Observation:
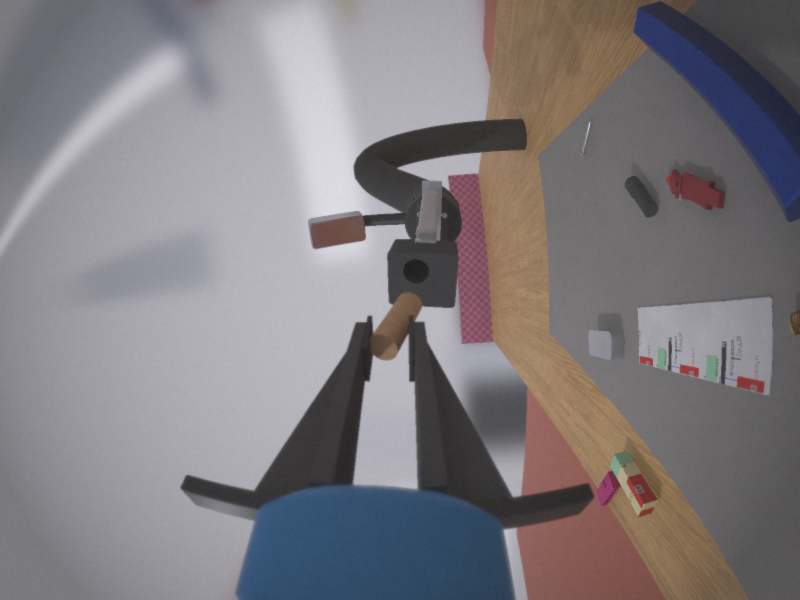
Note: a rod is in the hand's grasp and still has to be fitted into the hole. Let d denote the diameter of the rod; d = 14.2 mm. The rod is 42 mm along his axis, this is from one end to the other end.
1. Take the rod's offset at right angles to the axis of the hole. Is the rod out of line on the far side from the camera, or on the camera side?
On the far side from the camera, 8.4 mm.

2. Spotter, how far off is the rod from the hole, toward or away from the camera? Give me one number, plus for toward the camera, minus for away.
-8.4 mm

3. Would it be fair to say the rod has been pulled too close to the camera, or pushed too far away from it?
pushed

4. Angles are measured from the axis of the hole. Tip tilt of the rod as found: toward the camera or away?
As found, the tip is tilted 3° toward the camera.

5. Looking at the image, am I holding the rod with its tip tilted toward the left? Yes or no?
No
